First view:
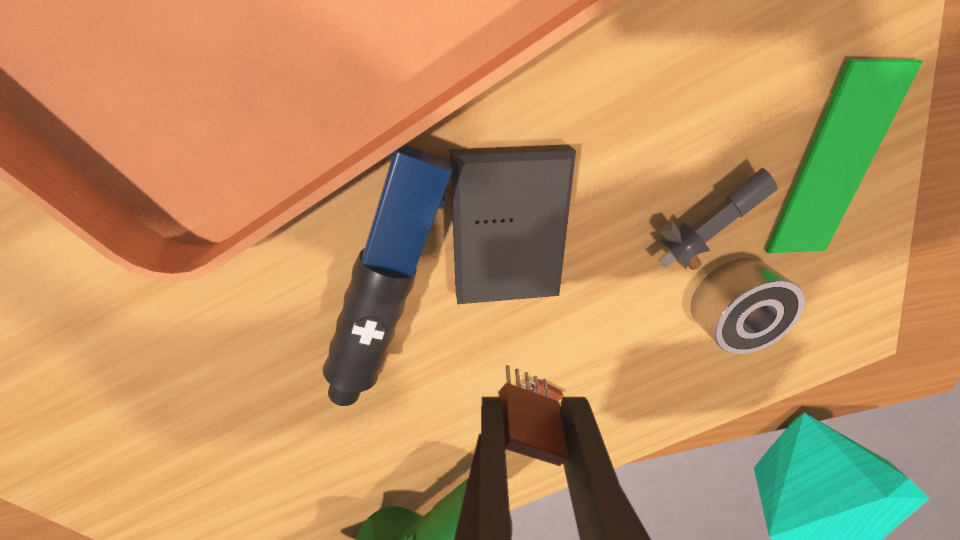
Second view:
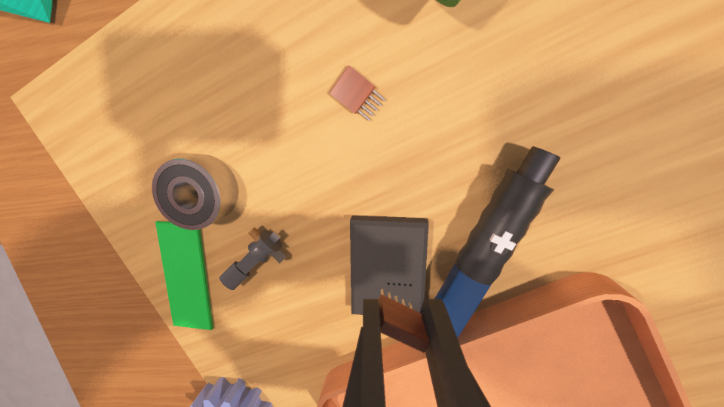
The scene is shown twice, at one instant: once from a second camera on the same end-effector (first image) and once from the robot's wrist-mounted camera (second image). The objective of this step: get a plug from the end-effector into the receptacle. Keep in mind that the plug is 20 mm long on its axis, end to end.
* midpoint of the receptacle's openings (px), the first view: (494, 221)
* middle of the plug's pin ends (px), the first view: (526, 373)
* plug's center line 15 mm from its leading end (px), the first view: (533, 430)
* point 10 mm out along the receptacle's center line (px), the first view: (500, 236)
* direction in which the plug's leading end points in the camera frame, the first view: [0.00, -0.57, 0.82]
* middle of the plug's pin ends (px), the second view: (396, 297)
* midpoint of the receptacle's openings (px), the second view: (399, 284)
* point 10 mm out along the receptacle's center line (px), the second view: (398, 296)
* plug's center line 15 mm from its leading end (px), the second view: (401, 325)
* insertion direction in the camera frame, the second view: [0.14, -0.28, 0.95]
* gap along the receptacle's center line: 41.9 mm
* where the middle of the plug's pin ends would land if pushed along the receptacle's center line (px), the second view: (399, 244)
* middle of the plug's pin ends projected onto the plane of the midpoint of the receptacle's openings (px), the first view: (495, 278)
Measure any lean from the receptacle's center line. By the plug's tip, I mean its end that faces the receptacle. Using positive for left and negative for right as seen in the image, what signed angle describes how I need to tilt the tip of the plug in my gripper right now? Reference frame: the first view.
9°
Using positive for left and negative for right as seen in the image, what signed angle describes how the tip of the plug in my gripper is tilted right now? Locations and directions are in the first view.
-9°
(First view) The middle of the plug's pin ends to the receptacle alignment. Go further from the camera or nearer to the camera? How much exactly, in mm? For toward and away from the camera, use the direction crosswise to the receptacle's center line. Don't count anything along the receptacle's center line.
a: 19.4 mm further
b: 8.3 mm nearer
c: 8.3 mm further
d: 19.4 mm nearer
d
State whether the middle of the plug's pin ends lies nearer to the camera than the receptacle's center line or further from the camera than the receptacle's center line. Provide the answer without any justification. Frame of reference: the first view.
further
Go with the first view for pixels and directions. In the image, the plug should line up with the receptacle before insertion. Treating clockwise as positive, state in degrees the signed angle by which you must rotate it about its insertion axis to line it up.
-28°
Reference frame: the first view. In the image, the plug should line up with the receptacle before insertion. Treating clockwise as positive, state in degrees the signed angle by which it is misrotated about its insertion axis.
+28°
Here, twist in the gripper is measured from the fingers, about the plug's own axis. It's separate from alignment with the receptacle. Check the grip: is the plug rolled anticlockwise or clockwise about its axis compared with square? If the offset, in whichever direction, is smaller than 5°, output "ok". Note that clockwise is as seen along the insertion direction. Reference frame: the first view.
clockwise
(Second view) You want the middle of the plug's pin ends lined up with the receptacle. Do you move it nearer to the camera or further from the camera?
further
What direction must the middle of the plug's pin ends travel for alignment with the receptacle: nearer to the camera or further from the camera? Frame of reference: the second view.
further
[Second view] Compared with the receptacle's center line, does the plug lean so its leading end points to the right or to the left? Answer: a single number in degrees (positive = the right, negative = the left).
-8
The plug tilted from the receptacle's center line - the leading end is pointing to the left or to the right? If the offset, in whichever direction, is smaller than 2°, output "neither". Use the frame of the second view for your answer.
left
